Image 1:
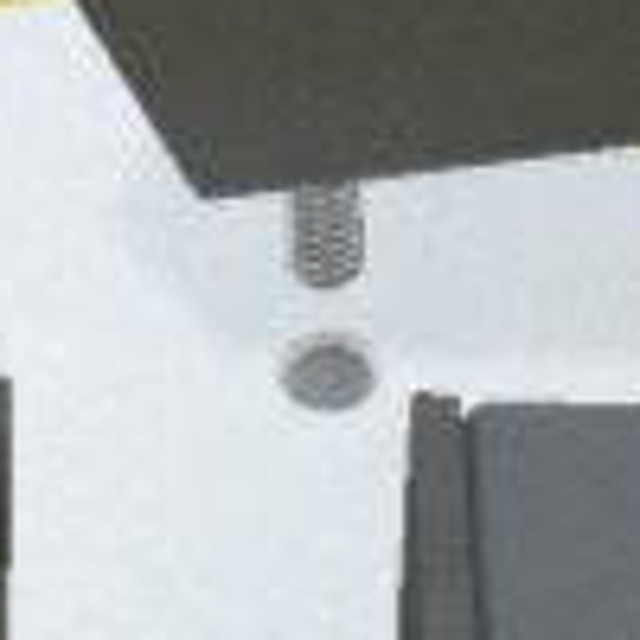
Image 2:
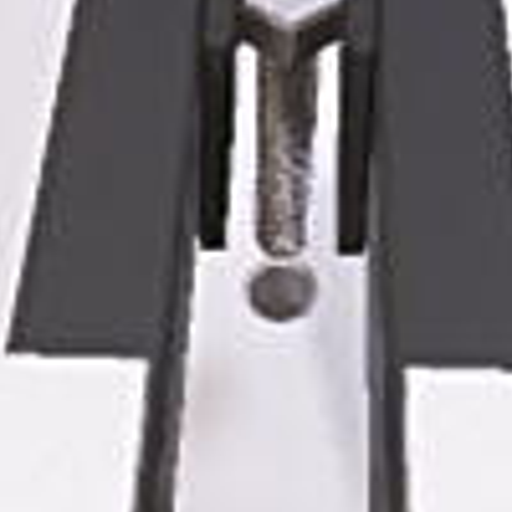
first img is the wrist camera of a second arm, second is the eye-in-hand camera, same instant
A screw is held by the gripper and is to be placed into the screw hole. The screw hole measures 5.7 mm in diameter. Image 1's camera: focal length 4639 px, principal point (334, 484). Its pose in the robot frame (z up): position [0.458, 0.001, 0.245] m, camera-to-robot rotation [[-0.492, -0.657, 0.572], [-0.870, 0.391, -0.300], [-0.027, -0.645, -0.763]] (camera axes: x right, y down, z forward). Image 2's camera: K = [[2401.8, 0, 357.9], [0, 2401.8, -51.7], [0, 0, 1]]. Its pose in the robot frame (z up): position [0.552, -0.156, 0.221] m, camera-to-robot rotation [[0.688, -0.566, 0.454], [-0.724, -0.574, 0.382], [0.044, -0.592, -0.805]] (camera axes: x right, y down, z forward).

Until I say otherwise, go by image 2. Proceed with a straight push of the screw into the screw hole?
Yes. It's lined up and straight, so guide it straight in.
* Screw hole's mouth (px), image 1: (329, 372)
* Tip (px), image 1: (325, 266)
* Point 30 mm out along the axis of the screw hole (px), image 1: (315, 22)
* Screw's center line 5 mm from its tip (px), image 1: (322, 209)
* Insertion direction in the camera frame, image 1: [0.03, 0.65, 0.76]
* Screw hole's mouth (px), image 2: (279, 289)
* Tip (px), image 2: (282, 236)
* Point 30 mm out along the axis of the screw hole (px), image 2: (286, 108)
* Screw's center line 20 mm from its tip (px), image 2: (286, 110)
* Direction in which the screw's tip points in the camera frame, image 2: [-0.04, 0.59, 0.80]
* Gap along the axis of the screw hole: 9.6 mm
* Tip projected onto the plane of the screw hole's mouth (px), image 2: (279, 289)
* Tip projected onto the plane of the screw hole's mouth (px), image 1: (329, 372)
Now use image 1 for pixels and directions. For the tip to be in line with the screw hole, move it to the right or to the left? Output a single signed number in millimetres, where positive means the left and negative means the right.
0.0
